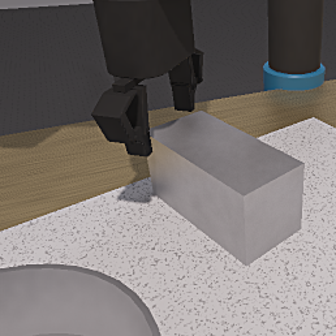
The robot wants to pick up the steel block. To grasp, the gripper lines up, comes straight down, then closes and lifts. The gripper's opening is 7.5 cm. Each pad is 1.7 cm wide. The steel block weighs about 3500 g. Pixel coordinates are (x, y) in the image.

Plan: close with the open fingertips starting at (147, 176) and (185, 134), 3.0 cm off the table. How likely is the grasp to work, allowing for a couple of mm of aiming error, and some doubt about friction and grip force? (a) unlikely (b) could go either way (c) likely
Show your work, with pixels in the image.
Way in: clear.
The fingers overlap it by 3.2 cm from their tips.
They meet a corner or a slope.
That's too steep for friction to hold.
Answer: a
